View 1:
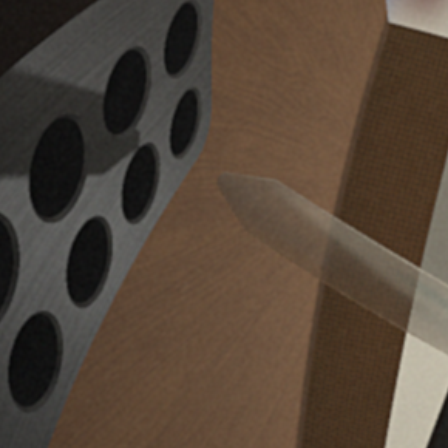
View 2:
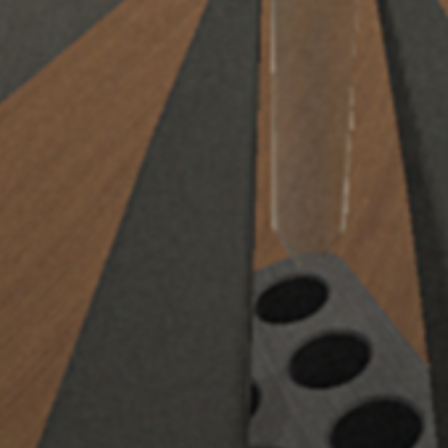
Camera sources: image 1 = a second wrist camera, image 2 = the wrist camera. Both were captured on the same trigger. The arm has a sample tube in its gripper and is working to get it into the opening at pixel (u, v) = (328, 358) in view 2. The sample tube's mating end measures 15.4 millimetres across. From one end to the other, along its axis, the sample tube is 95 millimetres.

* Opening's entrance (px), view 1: (141, 183)

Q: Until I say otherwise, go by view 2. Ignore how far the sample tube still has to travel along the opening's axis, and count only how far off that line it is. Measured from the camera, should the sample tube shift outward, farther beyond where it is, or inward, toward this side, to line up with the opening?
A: Inward
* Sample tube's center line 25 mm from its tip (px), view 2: (310, 185)

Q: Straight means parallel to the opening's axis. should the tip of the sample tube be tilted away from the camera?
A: no

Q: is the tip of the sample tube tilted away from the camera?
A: yes
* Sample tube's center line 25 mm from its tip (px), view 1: (296, 229)
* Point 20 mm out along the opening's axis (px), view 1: (210, 202)
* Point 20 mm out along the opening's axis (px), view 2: (307, 291)
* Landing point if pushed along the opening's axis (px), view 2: (324, 321)
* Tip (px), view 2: (307, 265)

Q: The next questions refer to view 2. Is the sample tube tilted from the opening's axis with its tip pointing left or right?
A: Left
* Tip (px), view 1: (220, 178)
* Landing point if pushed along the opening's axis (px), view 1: (165, 164)
